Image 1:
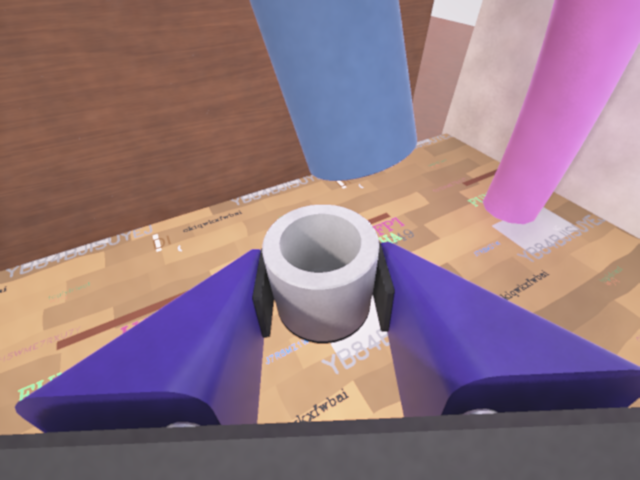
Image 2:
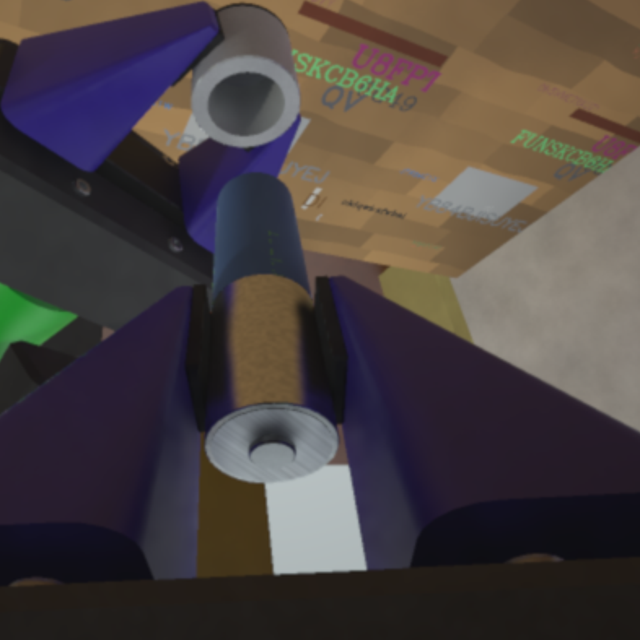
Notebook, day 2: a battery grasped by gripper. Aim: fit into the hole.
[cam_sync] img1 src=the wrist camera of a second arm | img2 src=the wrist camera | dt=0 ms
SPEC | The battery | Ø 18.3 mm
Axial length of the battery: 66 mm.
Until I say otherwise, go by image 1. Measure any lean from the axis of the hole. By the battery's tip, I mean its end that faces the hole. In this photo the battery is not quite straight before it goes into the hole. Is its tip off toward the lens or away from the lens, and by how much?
Toward the lens, 9°
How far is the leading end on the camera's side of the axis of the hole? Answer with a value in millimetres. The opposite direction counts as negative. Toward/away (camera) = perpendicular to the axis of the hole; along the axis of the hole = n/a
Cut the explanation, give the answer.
5.0
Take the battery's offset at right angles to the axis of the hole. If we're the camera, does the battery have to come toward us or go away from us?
away from us
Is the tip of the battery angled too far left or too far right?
Too far right
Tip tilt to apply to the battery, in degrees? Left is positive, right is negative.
+16°
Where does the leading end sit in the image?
(361, 155)
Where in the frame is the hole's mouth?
(320, 240)
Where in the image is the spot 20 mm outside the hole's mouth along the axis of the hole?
(316, 169)
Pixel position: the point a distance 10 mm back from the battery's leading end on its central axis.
(346, 94)
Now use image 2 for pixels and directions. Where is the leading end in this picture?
(254, 205)
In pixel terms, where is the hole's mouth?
(246, 106)
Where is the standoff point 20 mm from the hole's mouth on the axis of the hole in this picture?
(250, 159)
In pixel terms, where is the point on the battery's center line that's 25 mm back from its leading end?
(259, 268)
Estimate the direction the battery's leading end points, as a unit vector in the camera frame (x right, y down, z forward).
[-0.01, -0.57, 0.82]
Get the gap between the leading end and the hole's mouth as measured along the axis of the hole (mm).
25.9
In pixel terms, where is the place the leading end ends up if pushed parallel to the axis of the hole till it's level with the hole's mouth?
(248, 135)
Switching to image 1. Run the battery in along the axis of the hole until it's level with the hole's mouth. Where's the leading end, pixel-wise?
(355, 255)
